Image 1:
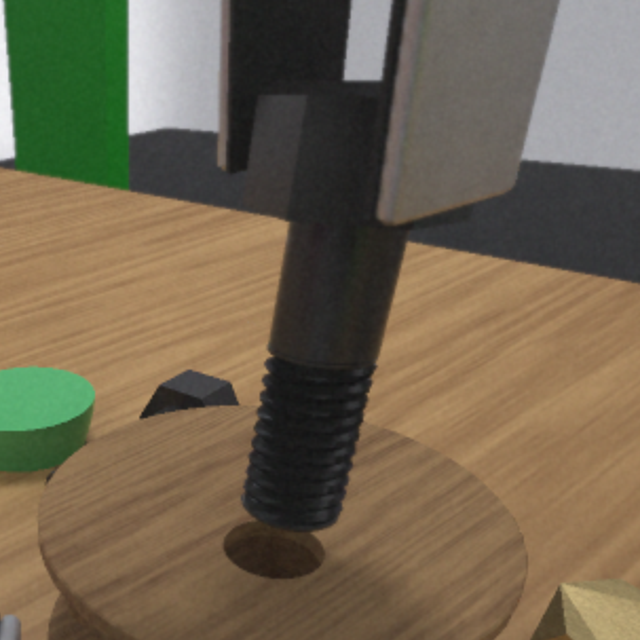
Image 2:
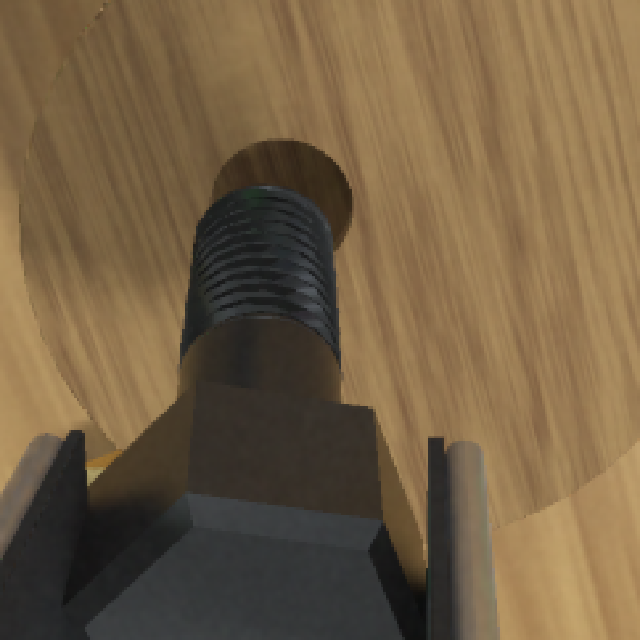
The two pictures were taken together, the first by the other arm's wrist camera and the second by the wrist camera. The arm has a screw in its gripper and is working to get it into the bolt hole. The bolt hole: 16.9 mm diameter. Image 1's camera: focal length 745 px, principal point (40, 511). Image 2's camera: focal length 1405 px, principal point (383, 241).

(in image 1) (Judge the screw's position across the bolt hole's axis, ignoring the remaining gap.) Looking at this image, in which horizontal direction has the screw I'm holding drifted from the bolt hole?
To the right.

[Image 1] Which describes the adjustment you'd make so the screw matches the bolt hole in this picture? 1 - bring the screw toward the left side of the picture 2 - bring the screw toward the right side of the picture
1

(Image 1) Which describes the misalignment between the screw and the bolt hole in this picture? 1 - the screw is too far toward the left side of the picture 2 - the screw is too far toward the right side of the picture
2

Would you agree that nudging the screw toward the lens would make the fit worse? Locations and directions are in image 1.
Yes

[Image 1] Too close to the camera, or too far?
Too close.

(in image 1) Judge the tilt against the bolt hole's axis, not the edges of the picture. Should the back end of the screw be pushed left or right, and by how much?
Left, 3°

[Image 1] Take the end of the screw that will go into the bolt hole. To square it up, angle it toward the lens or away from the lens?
Away from the lens

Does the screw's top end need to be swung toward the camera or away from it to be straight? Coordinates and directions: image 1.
The top end needs to be swung toward the camera.

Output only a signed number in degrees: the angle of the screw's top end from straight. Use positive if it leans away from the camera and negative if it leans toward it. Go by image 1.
6
